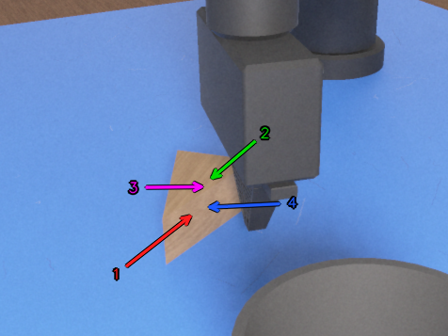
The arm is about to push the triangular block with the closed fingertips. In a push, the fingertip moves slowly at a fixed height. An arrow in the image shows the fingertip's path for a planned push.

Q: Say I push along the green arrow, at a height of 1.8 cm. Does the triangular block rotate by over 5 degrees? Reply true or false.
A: false
